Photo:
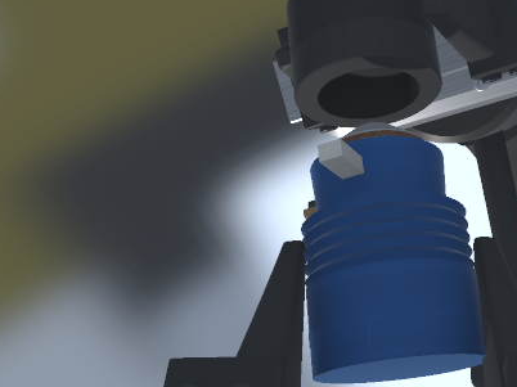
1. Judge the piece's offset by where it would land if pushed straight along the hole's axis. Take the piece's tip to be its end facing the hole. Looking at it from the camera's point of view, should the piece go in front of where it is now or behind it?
behind
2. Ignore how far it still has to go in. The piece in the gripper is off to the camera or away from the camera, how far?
To the camera, 8 mm.
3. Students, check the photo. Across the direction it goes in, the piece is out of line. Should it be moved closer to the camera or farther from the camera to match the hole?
Farther
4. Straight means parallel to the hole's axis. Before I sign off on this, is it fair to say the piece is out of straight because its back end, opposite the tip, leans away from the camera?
No
